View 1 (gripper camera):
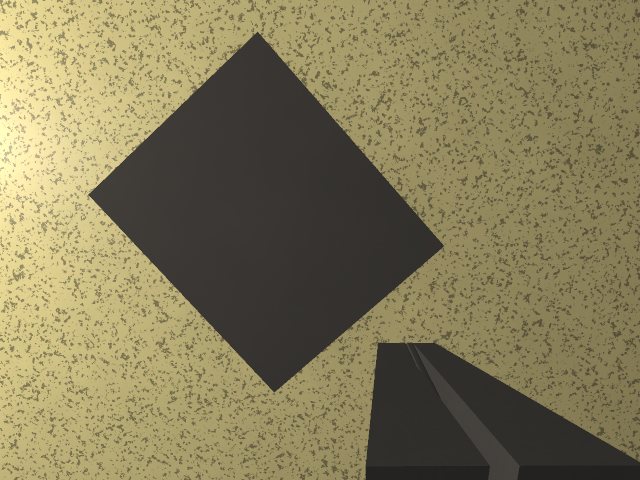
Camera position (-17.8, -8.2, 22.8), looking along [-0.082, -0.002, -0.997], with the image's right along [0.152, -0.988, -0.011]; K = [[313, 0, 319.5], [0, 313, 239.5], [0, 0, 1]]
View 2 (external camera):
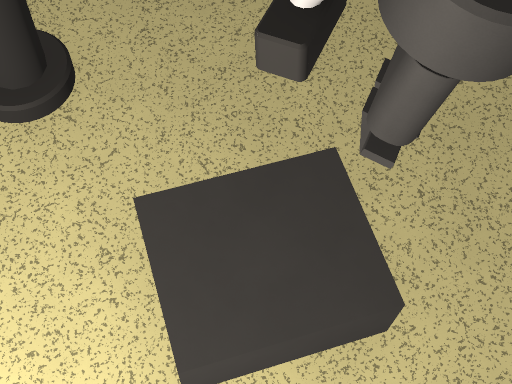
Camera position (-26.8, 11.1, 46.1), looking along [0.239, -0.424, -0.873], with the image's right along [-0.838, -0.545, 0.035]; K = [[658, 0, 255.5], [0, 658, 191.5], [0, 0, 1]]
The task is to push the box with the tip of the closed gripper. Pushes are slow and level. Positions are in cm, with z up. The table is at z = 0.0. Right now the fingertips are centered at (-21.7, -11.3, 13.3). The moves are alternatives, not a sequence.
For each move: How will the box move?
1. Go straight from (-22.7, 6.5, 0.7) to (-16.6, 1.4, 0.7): It slides, and turns clockwise by about 25° (seen from above).
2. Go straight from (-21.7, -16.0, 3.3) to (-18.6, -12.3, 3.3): It slides, and turns counterclockwise by about 10° (seen from above).
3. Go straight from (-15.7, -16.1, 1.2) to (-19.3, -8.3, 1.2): It slides, and turns clockwise by about 30° (seen from above).
